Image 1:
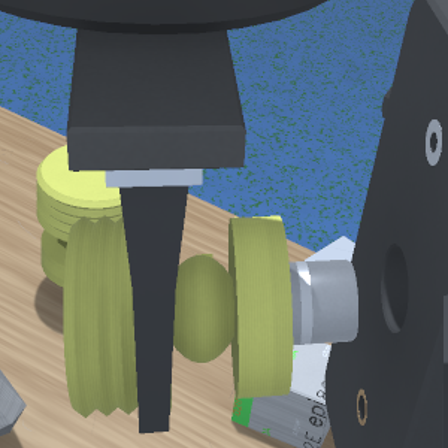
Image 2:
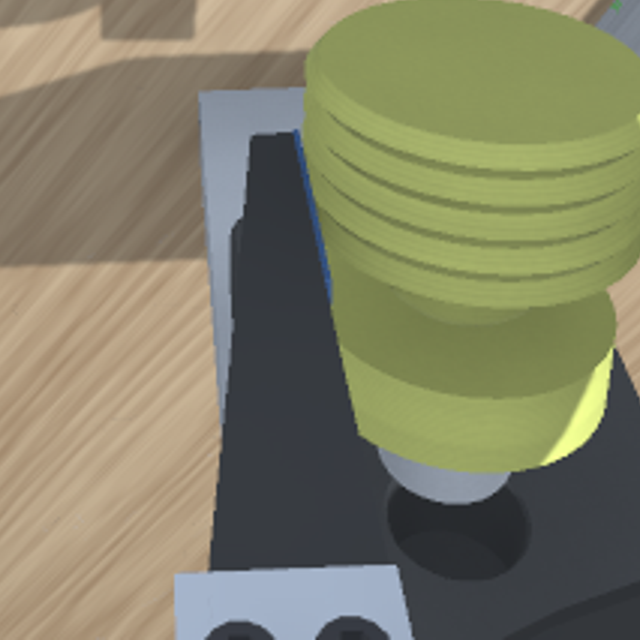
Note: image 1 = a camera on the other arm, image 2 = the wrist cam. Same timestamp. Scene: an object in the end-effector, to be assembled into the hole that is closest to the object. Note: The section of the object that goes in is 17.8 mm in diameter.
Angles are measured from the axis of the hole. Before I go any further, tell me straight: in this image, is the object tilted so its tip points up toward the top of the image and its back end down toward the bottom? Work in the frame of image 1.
Yes

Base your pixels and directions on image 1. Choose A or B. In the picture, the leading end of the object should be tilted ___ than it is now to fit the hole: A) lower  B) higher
A

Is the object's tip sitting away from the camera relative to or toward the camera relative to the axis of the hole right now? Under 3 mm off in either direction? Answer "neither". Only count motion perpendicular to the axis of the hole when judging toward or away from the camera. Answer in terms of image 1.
neither

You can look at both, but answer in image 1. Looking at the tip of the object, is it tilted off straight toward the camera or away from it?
Toward

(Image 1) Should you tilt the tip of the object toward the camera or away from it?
away

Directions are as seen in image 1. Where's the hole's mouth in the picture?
(394, 288)

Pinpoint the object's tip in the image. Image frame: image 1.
(351, 299)

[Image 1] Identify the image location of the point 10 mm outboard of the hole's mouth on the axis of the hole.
(351, 288)

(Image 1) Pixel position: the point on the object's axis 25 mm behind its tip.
(237, 306)

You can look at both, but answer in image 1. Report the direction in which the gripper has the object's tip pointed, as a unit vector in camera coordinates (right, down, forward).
[0.99, -0.03, 0.16]

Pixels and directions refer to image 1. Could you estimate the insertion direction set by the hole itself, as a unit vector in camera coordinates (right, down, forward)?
[0.97, 0.04, 0.24]

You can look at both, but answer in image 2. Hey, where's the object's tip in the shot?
(443, 454)

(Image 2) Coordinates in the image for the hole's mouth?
(456, 515)

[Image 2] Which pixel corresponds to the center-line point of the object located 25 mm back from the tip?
(458, 300)

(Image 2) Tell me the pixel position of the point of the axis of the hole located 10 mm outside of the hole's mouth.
(461, 464)

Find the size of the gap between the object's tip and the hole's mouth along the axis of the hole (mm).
10.1

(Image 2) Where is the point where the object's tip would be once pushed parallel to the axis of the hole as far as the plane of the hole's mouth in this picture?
(438, 505)

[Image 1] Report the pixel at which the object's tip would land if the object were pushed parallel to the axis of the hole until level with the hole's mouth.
(394, 299)
